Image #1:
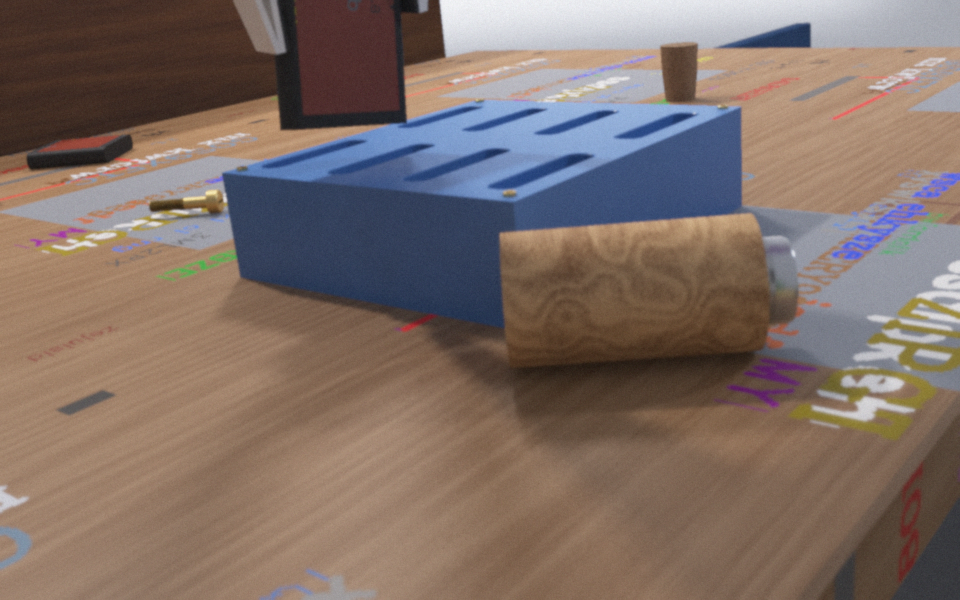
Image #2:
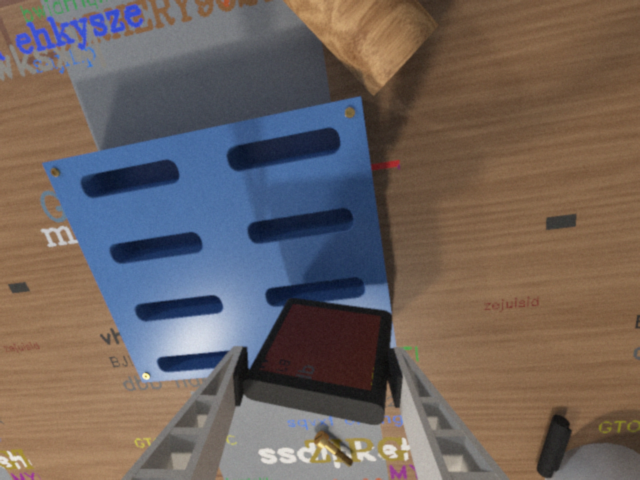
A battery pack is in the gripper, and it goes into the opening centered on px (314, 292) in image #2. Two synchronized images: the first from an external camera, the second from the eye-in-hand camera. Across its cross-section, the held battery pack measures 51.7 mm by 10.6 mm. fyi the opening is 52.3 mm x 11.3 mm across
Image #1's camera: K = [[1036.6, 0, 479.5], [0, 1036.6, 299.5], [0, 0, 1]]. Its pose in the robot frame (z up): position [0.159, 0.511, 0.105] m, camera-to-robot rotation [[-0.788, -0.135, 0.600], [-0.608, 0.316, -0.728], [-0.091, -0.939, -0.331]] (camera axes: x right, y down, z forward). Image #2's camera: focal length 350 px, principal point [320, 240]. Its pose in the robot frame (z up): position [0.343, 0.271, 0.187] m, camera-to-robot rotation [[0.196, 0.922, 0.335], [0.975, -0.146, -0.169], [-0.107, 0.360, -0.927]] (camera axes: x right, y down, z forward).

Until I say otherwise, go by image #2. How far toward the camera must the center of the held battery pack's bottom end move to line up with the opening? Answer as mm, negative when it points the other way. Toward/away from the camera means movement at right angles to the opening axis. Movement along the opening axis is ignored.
0
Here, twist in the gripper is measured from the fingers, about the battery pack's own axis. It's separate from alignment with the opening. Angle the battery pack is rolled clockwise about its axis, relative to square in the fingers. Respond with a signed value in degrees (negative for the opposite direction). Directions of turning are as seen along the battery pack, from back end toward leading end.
-1
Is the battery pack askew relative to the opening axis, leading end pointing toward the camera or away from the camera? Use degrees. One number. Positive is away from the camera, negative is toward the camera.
-5
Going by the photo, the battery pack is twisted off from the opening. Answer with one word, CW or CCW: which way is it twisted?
CW
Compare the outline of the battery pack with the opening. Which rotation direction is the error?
Clockwise
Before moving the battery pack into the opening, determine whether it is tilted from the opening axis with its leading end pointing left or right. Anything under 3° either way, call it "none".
right
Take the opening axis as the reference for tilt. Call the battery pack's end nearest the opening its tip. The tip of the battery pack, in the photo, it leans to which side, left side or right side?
right
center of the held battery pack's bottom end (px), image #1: [345, 126]
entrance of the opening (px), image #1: [383, 158]
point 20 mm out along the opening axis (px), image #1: [376, 104]
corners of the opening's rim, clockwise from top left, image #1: [322, 172], [417, 143], [439, 144], [344, 174]
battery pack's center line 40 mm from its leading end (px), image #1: [338, 13]
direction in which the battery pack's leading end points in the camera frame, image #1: [0.04, 0.98, 0.19]
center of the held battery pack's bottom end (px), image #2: [337, 312]
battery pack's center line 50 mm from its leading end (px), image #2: [310, 398]
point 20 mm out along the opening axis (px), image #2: [308, 314]
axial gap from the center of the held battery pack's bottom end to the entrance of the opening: 14 mm
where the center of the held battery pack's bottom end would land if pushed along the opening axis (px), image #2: [339, 297]
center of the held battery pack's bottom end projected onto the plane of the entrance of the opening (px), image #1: [351, 164]
